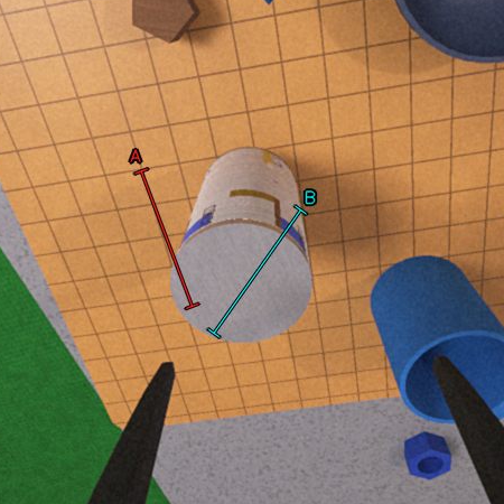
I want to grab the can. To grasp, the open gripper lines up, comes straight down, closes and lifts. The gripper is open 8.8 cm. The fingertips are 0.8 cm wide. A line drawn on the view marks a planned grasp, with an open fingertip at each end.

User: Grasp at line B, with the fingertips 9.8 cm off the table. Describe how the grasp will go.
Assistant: It's held firmly, and lifts cleanly.
